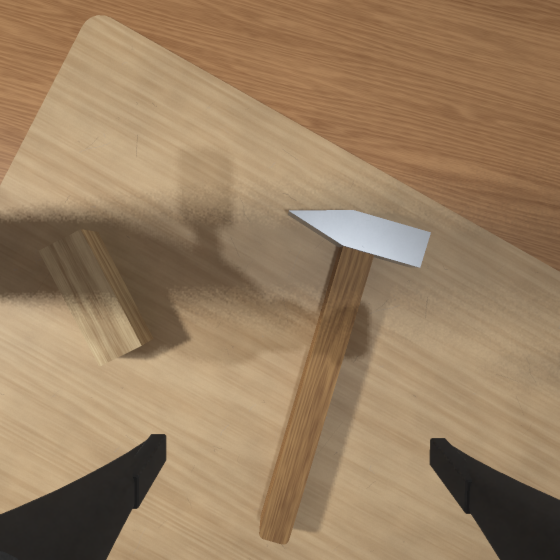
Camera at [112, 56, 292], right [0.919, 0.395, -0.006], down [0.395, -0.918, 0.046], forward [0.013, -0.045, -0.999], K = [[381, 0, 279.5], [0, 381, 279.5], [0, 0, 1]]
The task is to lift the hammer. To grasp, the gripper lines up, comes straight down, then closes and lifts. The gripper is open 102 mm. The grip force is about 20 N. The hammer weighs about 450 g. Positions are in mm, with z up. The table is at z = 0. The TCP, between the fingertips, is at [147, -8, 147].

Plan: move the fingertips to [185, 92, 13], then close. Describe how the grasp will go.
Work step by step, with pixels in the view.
Open fingertips: [323, 256] and [463, 257]
Their height above the table: 13 mm
Way in: clear.
The fingers overlap it by 12 mm from their tips.
Width at the pads: 57 mm
Once gripped, the pads press on it about 10° from head-on.
Weight: about 450 g
Center of mass: [359, 256], 15 mm horizontally from the middle of where it's gripped
The pads can hold that.
Answer: It's held firmly, and lifts cleanly.

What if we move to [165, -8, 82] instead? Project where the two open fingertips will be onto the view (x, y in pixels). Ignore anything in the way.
[232, 404] and [415, 407]
